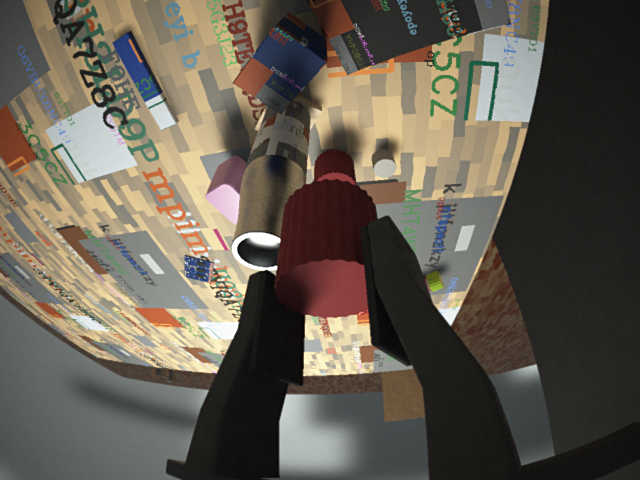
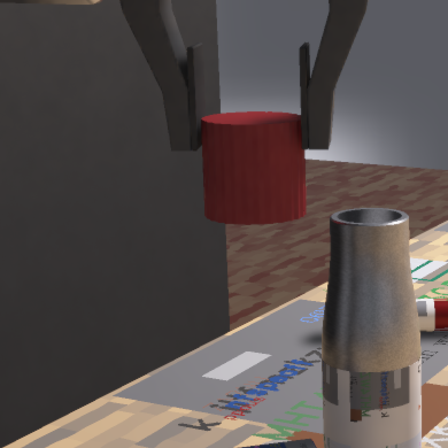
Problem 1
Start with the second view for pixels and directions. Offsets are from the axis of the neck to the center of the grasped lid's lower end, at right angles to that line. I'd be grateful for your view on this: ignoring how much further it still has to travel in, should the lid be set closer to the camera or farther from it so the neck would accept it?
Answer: farther
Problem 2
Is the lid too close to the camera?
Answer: Yes.
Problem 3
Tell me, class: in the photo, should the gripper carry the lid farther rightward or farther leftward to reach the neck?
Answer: It should carry it farther rightward.
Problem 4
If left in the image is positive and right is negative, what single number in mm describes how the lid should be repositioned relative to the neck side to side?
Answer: -37 mm
